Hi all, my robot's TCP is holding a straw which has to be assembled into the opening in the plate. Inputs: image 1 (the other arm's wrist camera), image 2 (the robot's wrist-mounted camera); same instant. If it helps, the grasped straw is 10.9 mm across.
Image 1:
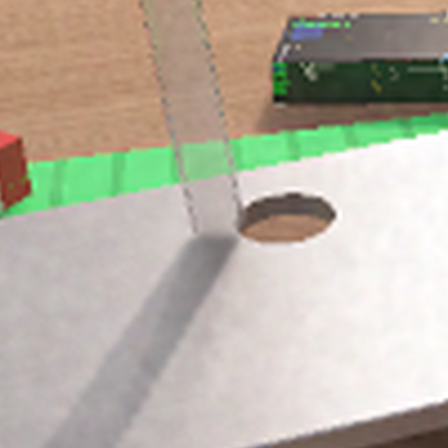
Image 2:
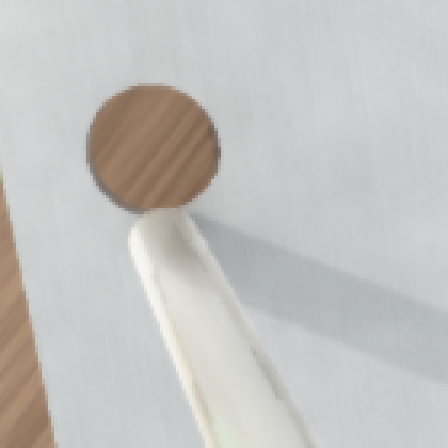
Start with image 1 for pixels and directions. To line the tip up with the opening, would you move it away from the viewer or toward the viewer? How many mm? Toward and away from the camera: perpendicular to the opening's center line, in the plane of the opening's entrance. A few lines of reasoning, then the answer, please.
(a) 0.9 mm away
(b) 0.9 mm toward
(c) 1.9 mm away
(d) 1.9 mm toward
Image 1: tip at (217, 221), opening at (285, 218)
Image 2: tip at (164, 241), opening at (153, 151)
Let g be the gap along the axis, d the offset away from image 1's camera, and s the offset to the right in image 1
s ≈ -13.5 mm
In image 1 it looks 0.8 mm out along the axis: 0.87 g + 0.5 d + 0.01 s = 0.8
In image 2 it looks 8.3 mm across the axis (right is positive): -0.87 d - 0.49 s = 8.3
Solving: g = 2.2 mm, d = -1.9 mm
Answer: c

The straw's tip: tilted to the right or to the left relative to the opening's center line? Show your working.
Tip at (217, 221)
30 mm back along its center line: (192, 105)
If it were straight, that would be at (199, 84)
The difference has a component of 8.6 px to the left
At about 5.36 px/mm, that's 8.6 / 5.36 = 1.6 mm
Its rear end leans asin(1.6 / 30) = 3° that way, so its tip points to the right
Answer: Right

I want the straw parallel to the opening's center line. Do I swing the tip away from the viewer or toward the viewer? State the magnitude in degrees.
13° toward

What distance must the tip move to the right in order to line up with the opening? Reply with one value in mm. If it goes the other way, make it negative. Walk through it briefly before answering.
Tip at (217, 221), opening at (285, 218)
Gap along the axis ≈ 2.3 mm
Pushed straight in, it lands at (219, 230)
Its miss has a component of 67.1 px to the left
Scale that way ≈ 4.96 px/mm
Offset = 67.1 / 4.96 = 13.5 mm
Answer: +13.5
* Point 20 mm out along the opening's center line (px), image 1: (275, 130)
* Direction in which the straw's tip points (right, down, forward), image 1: [0.08, 0.74, 0.67]
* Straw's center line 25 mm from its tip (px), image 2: (190, 294)
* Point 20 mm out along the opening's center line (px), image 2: (138, 177)
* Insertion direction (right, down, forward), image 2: [0.00, -0.29, 0.96]
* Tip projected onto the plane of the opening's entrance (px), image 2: (166, 237)

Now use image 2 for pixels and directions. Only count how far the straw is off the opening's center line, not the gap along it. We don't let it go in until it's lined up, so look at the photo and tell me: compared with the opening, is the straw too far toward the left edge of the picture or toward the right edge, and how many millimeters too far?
Toward the right edge, 1.6 mm

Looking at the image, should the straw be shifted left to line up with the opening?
Yes

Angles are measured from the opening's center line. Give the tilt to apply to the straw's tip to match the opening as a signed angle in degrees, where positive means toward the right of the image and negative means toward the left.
+13°

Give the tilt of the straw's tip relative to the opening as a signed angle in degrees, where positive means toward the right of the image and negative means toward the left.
-13°
